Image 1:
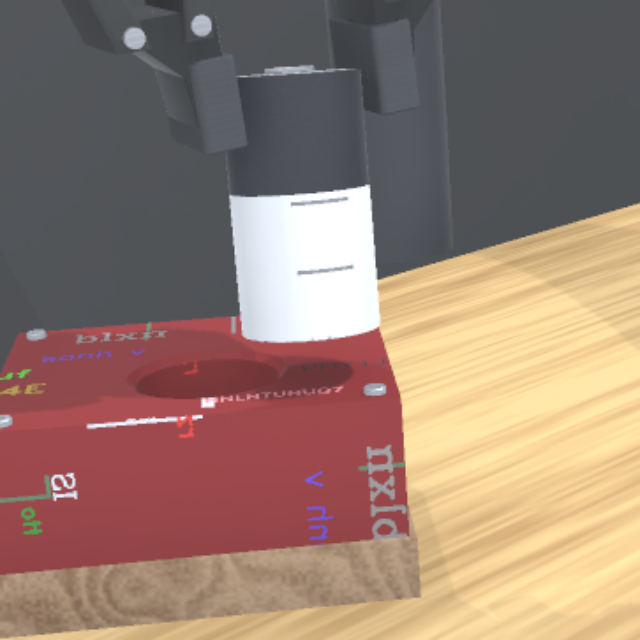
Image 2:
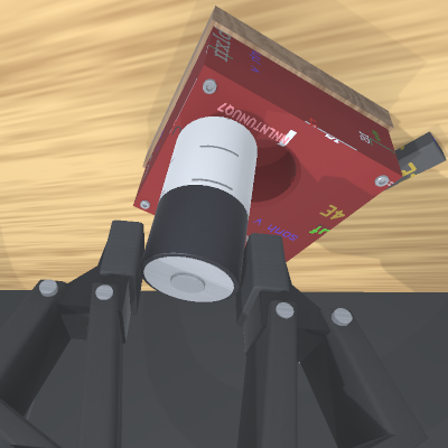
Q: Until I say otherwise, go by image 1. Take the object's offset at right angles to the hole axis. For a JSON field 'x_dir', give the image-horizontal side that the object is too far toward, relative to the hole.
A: right
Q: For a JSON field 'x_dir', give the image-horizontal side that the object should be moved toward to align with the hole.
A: left
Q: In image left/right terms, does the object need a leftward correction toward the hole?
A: Yes
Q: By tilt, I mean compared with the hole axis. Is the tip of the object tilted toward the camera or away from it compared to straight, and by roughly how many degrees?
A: Toward the camera, 7°
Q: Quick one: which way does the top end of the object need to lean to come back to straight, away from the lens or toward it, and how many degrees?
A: Toward the lens, 7°
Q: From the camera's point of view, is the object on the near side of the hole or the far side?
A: The near side.
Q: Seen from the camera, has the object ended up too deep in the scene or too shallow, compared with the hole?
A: Too shallow
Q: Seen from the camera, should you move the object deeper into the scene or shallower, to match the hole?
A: Deeper
